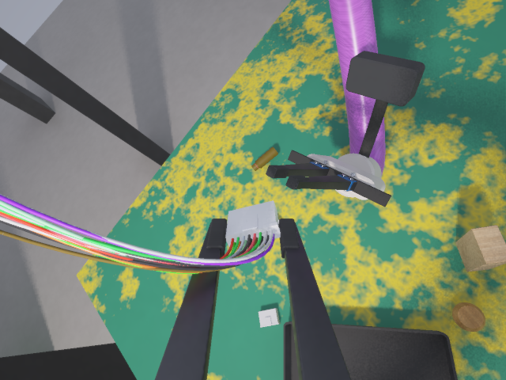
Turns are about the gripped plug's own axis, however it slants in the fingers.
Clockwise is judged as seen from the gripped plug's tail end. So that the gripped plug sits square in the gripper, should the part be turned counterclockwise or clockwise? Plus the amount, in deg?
17° clockwise
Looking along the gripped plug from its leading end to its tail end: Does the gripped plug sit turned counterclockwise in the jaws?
no
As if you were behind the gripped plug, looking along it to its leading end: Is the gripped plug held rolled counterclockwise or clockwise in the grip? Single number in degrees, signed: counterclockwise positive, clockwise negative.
17
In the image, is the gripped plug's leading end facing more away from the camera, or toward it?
away
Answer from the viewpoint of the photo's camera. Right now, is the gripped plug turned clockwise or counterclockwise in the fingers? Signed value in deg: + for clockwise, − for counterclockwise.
-17
